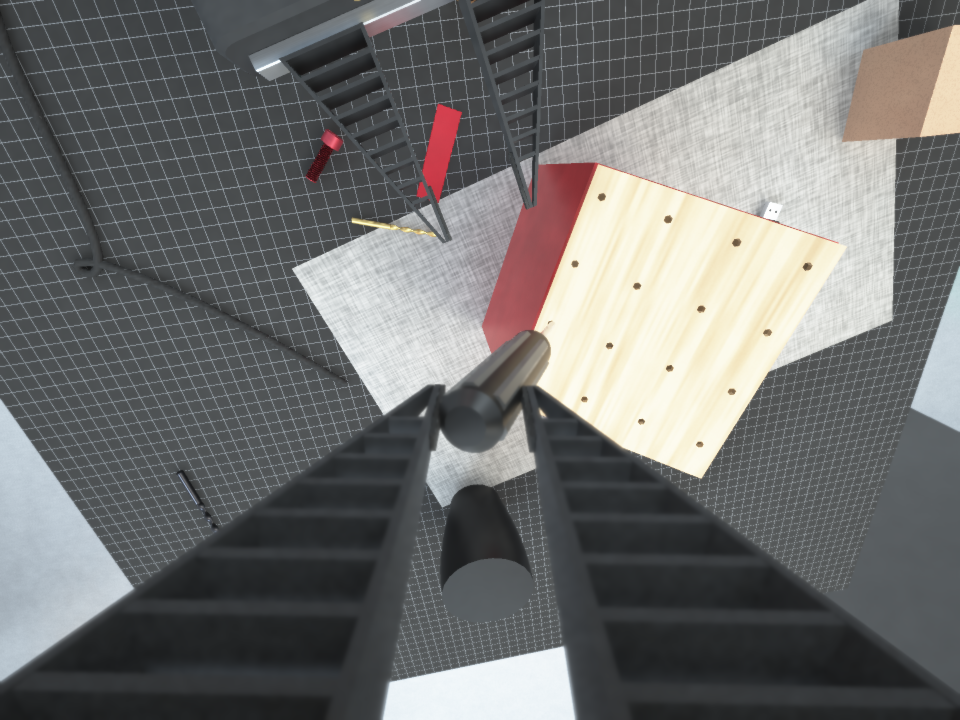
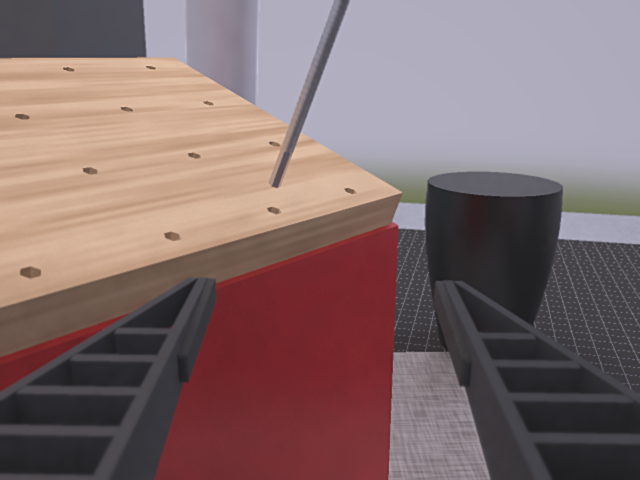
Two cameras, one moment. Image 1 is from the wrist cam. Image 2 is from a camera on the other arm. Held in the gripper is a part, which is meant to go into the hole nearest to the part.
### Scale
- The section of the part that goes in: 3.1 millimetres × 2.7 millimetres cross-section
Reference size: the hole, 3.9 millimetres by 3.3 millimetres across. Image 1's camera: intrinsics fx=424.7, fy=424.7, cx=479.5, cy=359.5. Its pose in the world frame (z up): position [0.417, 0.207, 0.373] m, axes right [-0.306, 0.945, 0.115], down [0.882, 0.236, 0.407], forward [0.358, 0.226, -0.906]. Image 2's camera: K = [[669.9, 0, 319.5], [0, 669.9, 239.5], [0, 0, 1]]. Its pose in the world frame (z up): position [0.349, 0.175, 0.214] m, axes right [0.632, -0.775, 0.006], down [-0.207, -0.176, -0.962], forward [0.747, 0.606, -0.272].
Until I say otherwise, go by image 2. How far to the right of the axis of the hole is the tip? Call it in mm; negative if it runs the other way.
-1.6
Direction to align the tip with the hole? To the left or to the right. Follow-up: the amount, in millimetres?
right, 1.6 mm
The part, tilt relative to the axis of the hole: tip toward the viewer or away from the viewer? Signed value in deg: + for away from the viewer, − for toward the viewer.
4.0
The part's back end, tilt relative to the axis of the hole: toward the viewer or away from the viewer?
toward
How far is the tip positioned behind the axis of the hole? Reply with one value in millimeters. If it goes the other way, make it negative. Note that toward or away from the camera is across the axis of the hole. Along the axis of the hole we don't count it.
-1.1
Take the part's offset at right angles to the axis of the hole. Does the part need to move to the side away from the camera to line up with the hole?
Yes
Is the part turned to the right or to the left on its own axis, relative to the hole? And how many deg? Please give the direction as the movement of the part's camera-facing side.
Unclear from this view: probably between 8.0° left and 29.0° right. A closer look or another angle would help.
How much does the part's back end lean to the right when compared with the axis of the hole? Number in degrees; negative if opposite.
4.3
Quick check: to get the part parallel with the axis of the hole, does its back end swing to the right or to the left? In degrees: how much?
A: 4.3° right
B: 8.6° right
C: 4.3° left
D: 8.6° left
C
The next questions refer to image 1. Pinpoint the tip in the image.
[552, 324]
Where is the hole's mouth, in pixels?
[550, 324]
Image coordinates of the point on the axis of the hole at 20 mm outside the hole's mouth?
[548, 333]
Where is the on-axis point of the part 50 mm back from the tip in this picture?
[532, 347]
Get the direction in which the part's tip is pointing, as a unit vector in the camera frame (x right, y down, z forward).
[0.31, -0.25, 0.92]
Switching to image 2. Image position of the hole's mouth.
[274, 210]
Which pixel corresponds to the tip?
[274, 185]
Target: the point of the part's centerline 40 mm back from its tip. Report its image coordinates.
[332, 26]
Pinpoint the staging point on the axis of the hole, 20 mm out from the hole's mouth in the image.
[294, 136]
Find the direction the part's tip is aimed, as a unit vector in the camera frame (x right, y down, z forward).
[-0.34, 0.79, 0.52]
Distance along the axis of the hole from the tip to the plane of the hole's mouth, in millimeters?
7.0 mm
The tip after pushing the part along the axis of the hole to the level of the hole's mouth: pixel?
[267, 210]
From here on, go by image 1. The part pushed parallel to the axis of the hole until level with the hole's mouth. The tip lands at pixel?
[553, 321]
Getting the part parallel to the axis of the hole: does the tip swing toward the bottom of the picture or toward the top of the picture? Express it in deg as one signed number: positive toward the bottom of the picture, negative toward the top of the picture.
-2.3
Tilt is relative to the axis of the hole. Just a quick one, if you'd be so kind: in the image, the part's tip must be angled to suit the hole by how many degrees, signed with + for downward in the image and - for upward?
-2.3°
